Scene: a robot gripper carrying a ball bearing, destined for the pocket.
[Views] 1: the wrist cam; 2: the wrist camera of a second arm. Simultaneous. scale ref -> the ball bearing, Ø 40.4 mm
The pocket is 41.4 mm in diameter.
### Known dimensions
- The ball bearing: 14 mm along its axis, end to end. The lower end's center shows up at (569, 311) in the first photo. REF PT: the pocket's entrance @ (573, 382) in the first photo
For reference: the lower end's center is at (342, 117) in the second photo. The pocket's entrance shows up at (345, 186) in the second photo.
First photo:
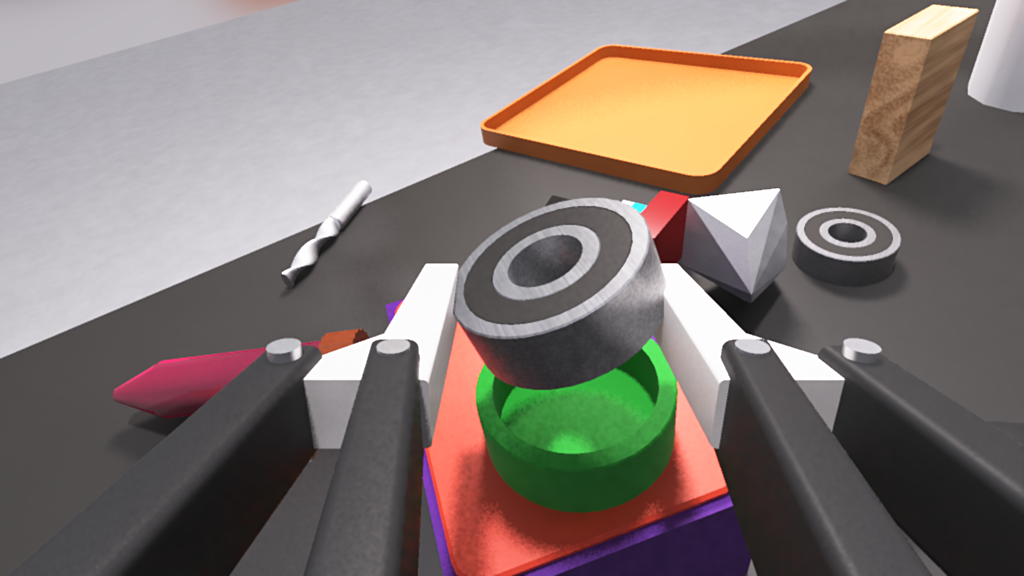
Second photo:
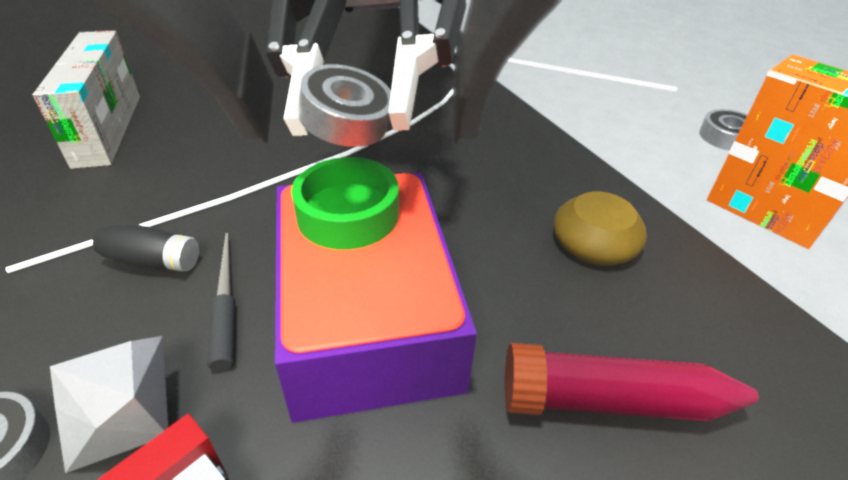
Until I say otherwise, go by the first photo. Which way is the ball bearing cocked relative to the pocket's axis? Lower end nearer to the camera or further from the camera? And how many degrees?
Nearer, 2 degrees
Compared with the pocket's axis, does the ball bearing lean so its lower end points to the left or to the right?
Right
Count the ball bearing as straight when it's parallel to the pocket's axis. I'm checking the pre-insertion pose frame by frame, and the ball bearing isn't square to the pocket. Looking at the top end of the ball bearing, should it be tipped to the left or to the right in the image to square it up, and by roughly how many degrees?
To the right, about 15°
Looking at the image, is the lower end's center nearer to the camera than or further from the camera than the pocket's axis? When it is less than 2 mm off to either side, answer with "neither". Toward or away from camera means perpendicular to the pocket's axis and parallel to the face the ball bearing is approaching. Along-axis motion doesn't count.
Nearer
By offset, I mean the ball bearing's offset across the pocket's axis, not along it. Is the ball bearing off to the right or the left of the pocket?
It's off to the right.
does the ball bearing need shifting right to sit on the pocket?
no
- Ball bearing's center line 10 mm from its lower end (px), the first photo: (551, 275)
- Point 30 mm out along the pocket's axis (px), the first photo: (563, 291)
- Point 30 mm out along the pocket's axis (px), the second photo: (340, 130)
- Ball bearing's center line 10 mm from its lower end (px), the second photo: (346, 98)
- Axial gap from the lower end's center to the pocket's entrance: 31.6 mm
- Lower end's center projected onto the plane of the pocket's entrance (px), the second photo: (347, 175)
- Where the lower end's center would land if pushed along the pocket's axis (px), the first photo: (579, 408)
